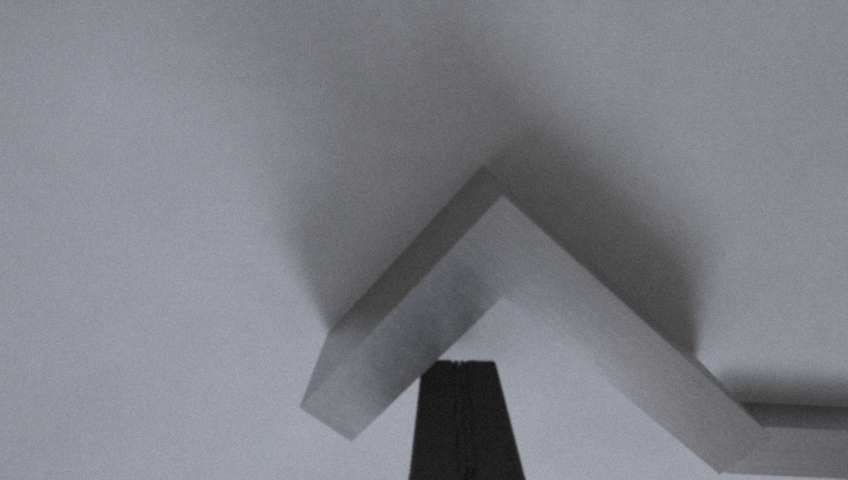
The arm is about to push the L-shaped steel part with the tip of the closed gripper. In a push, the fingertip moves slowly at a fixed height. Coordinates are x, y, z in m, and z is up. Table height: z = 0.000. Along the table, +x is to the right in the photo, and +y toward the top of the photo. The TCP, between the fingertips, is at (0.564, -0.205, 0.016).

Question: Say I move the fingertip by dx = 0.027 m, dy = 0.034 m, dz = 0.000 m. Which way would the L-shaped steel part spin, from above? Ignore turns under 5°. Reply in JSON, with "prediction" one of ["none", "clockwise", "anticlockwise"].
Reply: {"prediction": "none"}
